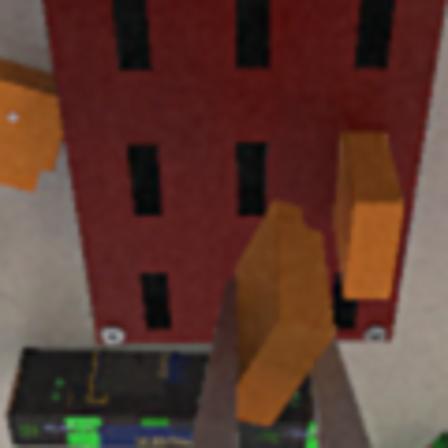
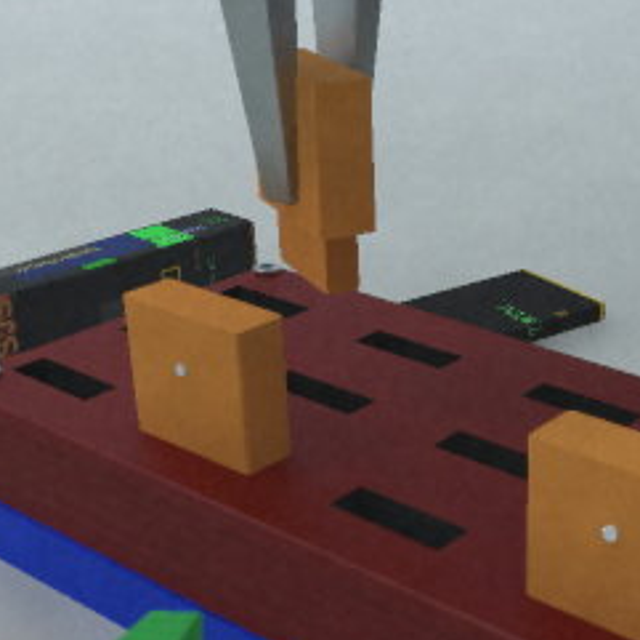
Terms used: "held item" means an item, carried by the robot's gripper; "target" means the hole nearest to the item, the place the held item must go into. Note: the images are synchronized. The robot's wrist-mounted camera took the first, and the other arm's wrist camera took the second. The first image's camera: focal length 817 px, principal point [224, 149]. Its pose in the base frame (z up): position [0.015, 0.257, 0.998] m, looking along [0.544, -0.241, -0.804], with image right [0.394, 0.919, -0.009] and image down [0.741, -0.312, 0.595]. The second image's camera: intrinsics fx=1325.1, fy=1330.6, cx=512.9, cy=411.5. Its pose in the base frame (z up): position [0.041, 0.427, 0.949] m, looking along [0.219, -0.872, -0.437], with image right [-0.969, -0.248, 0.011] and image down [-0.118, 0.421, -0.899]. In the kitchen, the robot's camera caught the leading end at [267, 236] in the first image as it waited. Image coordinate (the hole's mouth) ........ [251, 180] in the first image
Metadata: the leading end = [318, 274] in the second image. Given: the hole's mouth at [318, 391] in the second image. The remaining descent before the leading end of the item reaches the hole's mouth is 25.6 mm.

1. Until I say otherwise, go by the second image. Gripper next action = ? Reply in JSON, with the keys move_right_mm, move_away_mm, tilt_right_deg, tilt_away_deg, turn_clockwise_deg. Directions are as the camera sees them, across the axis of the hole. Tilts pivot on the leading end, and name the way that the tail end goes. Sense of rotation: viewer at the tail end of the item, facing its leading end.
{"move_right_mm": -1.3, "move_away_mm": 5.6, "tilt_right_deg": 0, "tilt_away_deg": 0, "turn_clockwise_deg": -22}
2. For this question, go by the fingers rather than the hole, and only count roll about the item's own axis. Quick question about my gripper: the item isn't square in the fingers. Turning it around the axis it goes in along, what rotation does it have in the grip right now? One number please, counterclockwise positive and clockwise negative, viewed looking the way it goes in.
-22°
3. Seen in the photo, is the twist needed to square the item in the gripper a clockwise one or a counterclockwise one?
It's a counterclockwise twist.
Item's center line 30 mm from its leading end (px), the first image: [273, 344]
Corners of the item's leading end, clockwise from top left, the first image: [274, 198], [299, 206], [261, 271], [237, 264]
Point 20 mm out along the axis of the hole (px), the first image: [253, 235]
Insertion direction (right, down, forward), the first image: [0.01, -0.60, 0.80]
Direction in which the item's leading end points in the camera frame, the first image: [0.01, -0.60, 0.80]
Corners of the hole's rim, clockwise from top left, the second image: [261, 382], [289, 369], [377, 400], [349, 414]
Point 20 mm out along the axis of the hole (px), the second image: [312, 293]
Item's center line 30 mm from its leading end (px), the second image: [309, 107]
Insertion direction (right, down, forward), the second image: [-0.01, 0.90, 0.44]
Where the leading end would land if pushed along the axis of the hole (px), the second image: [326, 403]
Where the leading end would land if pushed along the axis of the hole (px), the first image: [264, 164]
